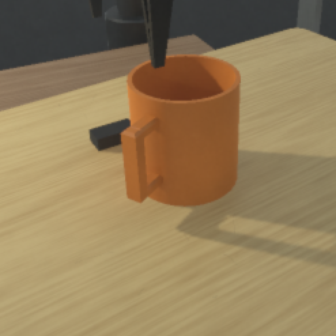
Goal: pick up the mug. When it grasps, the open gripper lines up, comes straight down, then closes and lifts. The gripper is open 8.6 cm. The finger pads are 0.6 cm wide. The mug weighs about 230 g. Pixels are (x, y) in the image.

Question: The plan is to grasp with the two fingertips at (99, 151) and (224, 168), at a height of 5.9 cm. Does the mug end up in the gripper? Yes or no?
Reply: Yes
